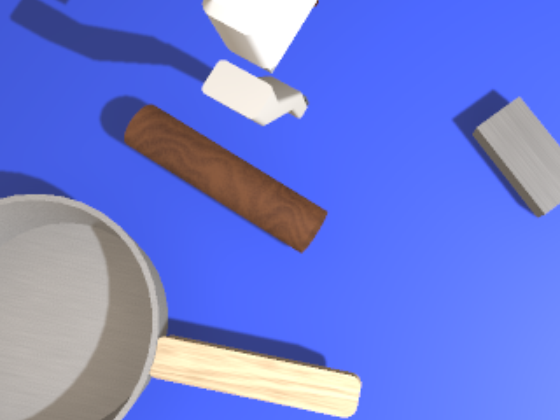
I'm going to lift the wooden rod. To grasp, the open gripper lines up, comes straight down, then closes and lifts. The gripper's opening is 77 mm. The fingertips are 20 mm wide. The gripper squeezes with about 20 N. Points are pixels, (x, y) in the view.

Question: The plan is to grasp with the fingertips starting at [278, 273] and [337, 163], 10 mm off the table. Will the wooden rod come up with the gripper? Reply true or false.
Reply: true
